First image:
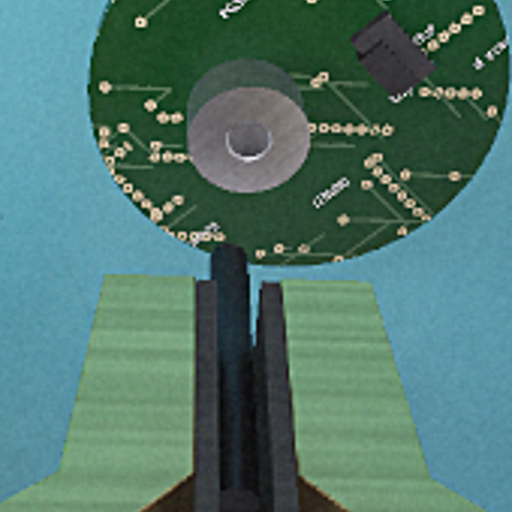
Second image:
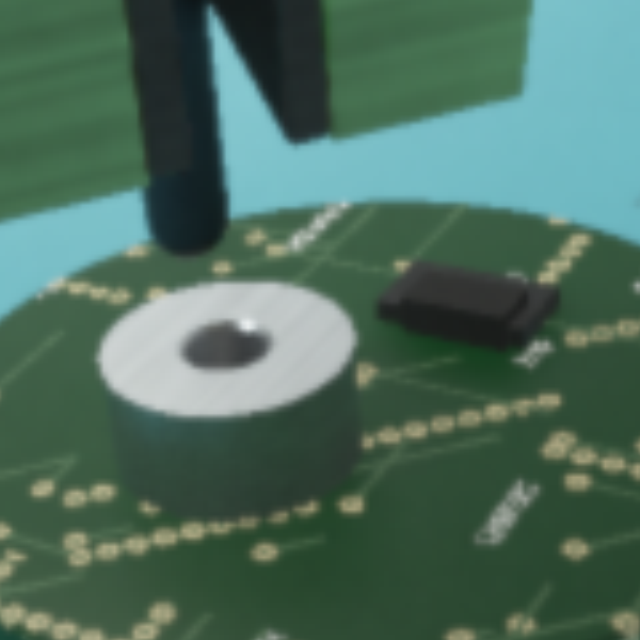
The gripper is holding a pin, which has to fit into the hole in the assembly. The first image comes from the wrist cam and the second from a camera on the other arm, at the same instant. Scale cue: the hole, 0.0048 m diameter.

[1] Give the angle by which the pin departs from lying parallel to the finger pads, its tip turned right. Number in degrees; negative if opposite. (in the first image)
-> 0

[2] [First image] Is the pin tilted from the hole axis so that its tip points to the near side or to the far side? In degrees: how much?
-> 9 degrees to the near side

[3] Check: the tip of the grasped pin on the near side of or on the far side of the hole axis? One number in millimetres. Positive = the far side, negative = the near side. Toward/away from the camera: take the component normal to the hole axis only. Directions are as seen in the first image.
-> 7

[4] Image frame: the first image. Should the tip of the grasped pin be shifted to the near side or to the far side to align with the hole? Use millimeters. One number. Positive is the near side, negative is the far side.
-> 7

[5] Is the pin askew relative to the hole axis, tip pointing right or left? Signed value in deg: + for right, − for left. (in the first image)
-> 3

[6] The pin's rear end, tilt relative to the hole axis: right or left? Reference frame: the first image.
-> left
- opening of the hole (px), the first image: (249, 140)
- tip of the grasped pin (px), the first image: (228, 248)
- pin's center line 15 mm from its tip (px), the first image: (231, 362)
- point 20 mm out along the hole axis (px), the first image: (264, 247)
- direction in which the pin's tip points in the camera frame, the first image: [-0.01, -0.54, 0.84]
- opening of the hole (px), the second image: (225, 345)
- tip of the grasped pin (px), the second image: (191, 248)
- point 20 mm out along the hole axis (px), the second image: (185, 16)
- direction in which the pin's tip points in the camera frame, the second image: [0.15, 0.78, 0.61]
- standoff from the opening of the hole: 11 mm
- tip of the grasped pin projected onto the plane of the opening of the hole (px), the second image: (213, 422)
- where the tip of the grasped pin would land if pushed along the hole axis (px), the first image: (223, 193)
